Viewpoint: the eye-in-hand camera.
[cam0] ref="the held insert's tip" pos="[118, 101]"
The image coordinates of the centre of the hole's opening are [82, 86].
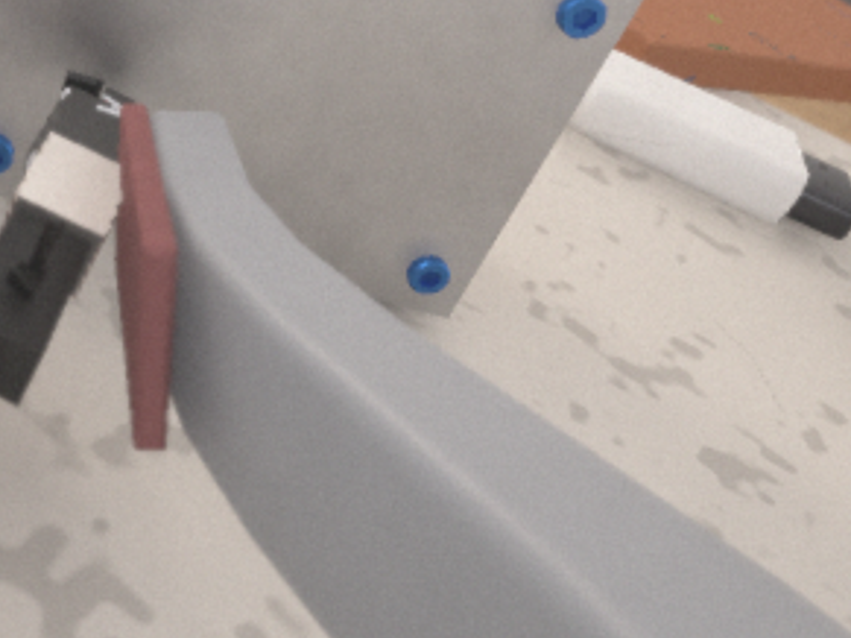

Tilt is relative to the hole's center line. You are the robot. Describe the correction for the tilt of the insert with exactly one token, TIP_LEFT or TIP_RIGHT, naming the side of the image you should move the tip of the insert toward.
TIP_LEFT

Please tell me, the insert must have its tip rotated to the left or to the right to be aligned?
To the left.

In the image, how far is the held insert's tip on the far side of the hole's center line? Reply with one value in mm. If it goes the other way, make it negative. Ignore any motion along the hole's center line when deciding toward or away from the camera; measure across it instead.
0.4

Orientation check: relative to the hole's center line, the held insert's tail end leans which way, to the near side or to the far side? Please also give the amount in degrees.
near side, 4.9 degrees

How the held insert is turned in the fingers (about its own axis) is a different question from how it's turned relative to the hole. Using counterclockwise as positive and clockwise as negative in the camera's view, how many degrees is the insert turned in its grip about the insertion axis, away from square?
-20.3°

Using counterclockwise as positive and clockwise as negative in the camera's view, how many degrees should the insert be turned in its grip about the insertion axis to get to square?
+20.3°

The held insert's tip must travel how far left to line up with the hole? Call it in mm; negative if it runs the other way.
3.7

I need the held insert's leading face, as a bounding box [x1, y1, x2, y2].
[99, 86, 137, 116]

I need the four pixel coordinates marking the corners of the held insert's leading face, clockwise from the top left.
[106, 86], [137, 100], [129, 116], [99, 102]

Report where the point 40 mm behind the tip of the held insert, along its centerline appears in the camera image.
[10, 317]

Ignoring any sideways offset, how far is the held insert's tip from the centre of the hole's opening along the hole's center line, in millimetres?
2.9 mm

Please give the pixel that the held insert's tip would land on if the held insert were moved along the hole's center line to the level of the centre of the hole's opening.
[117, 88]
